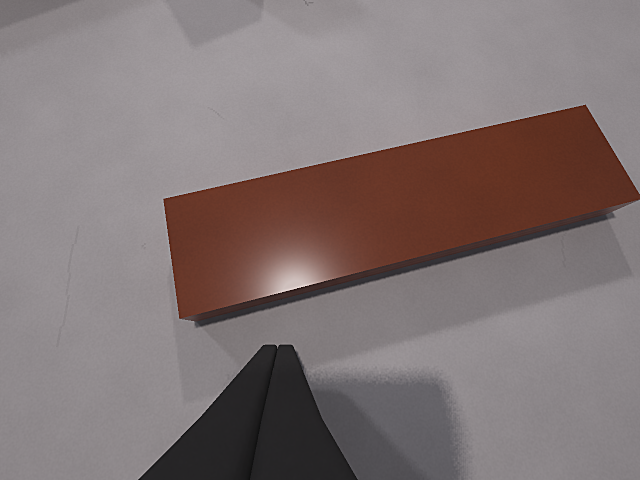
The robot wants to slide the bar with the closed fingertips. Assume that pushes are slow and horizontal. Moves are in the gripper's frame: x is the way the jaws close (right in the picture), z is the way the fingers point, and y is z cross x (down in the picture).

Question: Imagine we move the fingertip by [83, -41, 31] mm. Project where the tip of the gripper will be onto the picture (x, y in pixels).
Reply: [521, 197]

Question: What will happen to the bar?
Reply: It slides, and turns counterclockwise by about 10° (seen from above).

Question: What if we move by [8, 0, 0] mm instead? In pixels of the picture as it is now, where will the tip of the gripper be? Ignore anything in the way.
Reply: [305, 358]

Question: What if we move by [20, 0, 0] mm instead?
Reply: [345, 357]
